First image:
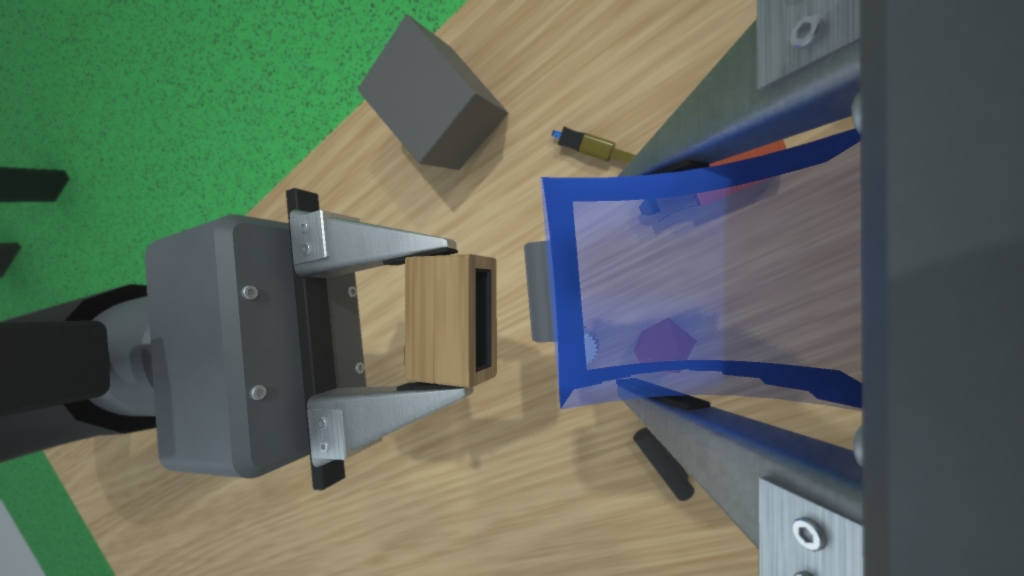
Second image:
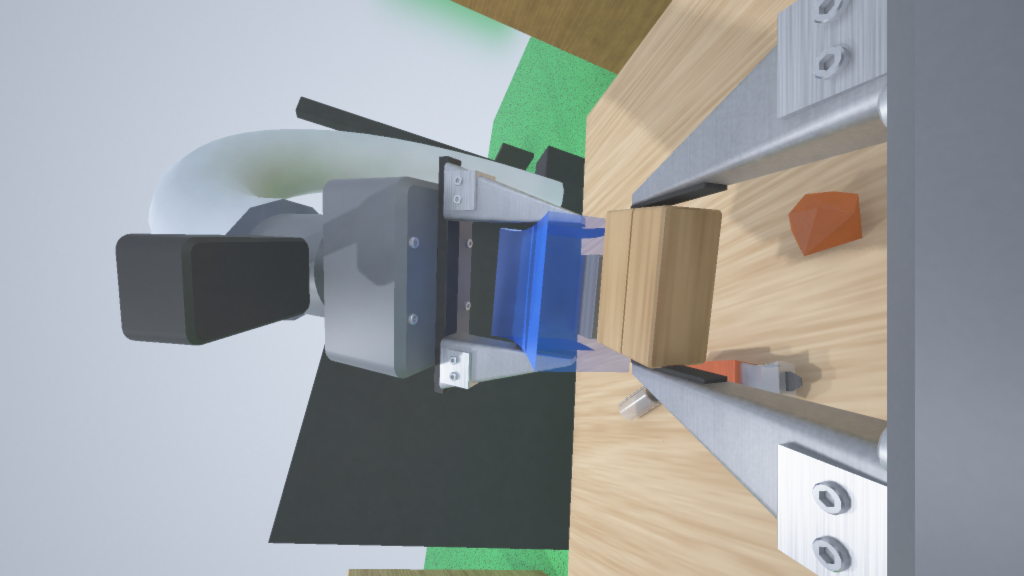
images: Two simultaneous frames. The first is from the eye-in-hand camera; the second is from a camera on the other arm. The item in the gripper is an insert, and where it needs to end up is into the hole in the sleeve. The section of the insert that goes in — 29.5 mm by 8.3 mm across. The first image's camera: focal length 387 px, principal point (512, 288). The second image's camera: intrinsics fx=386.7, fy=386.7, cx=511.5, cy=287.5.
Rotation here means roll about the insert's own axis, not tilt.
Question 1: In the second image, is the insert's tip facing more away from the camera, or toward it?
toward
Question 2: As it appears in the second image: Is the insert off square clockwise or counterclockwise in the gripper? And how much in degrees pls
clockwise, 3 deg
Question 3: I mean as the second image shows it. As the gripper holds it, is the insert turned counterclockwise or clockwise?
clockwise
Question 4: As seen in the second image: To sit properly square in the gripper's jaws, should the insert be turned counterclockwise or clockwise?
counterclockwise
